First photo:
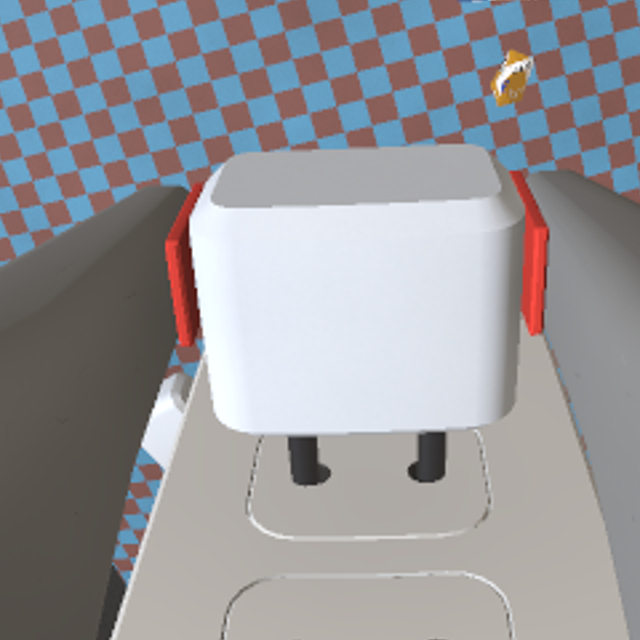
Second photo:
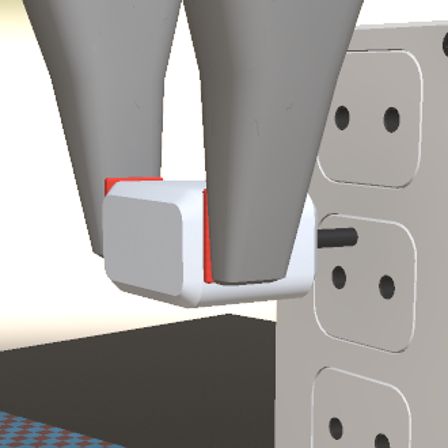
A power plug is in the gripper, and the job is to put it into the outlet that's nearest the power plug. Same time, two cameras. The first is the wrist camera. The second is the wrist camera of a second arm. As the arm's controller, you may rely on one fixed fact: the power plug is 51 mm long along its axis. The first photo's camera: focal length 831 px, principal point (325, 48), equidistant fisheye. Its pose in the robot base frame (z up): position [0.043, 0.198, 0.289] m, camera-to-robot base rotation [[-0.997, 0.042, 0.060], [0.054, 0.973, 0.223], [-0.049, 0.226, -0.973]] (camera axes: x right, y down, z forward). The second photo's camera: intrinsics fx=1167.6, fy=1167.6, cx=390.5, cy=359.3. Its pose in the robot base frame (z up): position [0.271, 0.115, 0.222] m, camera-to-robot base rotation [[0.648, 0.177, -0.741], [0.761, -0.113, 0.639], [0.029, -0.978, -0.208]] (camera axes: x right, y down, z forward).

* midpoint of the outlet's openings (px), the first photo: (369, 472)
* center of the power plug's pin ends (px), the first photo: (368, 477)
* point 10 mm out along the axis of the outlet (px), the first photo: (367, 429)
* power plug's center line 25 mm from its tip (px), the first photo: (363, 346)
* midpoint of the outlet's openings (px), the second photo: (362, 282)
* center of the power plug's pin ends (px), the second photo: (329, 233)
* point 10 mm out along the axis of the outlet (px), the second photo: (330, 285)
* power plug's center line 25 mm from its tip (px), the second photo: (242, 238)
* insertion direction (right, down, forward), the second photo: [0.76, -0.11, 0.64]
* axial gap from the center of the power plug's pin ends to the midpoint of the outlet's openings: 10.5 mm
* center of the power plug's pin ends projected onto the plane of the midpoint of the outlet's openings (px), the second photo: (362, 231)
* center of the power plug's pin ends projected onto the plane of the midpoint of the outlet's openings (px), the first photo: (370, 524)

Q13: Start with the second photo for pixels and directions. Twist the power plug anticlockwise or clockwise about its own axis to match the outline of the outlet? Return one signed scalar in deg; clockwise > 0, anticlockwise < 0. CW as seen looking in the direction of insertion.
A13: 0

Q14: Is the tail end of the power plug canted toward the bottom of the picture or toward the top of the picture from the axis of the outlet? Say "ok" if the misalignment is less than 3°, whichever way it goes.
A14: ok

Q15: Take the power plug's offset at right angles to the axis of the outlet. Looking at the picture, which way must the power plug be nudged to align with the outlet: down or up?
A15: Down

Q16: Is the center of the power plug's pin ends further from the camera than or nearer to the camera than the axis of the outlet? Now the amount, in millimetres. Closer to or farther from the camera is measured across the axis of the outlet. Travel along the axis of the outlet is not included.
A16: 1.7 mm nearer

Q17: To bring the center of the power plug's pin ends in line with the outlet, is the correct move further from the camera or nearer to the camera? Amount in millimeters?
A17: 1.7 mm further
